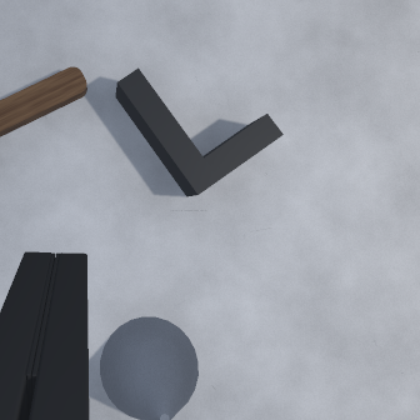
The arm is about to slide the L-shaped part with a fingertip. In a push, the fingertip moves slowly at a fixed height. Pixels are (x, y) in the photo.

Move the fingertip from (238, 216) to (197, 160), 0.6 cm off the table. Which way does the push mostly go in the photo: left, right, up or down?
up

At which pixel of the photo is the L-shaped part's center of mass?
(189, 140)

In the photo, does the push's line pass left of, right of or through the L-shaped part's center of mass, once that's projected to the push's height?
Through it

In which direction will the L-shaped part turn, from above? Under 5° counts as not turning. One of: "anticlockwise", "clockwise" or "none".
none
